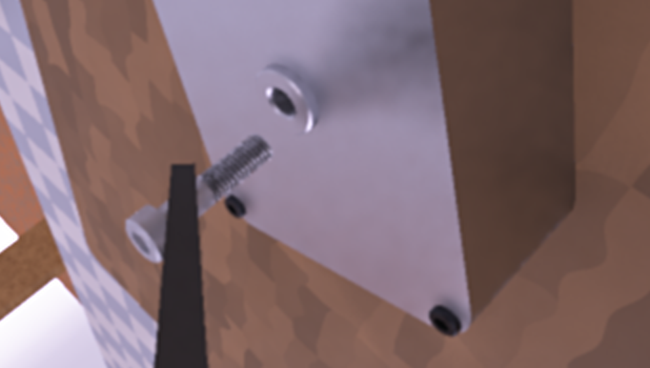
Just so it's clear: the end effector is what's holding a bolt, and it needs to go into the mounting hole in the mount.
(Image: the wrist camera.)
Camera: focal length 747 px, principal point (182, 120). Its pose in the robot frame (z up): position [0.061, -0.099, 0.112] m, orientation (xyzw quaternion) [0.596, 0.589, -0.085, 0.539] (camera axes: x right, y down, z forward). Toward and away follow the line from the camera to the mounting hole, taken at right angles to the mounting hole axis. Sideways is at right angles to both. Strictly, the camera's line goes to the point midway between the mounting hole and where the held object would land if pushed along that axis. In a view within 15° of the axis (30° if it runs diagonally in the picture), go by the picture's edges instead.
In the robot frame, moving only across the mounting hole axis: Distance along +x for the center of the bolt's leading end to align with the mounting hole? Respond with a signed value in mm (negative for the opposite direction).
-6
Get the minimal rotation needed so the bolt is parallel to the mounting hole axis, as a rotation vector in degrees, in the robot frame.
[0, 0, 0]
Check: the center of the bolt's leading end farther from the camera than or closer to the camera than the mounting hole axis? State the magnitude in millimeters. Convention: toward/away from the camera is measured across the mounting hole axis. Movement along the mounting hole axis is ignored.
4 mm farther
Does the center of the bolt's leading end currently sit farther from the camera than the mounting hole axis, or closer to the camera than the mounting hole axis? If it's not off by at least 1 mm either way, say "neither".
farther
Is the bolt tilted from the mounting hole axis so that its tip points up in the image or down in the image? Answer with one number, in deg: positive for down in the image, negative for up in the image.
0
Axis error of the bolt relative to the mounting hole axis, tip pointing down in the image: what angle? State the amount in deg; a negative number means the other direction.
0
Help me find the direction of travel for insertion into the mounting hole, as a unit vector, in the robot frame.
[0.00, 0.00, -1.00]
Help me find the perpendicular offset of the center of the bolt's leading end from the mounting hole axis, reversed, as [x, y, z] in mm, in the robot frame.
[-5.6, 0.4, 0.0]
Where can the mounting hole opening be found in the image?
(281, 103)
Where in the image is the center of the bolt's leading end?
(261, 145)
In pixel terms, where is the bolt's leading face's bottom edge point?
(271, 157)
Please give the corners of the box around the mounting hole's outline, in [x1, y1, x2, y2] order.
[269, 89, 293, 117]
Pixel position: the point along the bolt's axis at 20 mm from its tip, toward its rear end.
(184, 207)
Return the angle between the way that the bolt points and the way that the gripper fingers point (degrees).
51
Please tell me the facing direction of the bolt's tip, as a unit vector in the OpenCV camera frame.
[0.74, -0.54, 0.40]
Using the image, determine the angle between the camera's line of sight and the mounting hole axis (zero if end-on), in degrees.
59
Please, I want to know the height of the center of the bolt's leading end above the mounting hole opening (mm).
7
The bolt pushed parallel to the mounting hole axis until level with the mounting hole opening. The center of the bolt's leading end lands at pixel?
(286, 126)
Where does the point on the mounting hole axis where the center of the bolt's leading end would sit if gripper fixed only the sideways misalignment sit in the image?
(256, 123)
